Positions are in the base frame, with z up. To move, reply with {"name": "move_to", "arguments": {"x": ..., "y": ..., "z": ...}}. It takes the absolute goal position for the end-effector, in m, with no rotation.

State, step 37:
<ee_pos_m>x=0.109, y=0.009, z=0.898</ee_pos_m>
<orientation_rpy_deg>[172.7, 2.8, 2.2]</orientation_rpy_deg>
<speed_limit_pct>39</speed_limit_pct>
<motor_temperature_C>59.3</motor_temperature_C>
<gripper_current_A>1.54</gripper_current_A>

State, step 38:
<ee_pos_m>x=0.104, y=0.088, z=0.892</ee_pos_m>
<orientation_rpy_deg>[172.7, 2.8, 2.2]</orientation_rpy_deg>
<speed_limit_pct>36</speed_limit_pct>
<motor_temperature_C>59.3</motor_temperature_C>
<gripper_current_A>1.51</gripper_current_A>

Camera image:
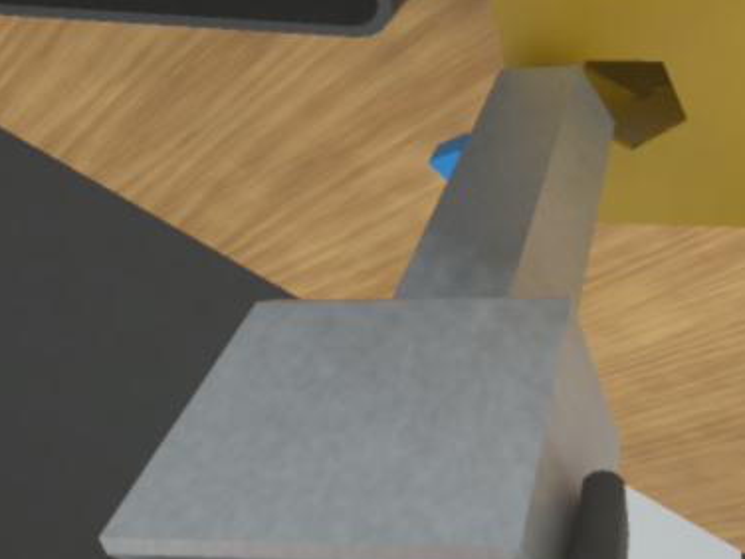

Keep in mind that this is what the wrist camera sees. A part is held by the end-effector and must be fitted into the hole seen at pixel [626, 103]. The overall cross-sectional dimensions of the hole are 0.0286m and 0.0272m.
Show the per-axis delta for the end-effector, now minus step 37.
x=-0.005, y=0.079, z=-0.006
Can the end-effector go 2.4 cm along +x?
{"name": "move_to", "arguments": {"x": 0.128, "y": 0.088, "z": 0.892}}
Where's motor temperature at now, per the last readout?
59.3 C
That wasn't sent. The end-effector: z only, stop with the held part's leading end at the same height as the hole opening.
{"name": "move_to", "arguments": {"x": 0.104, "y": 0.088, "z": 0.887}}
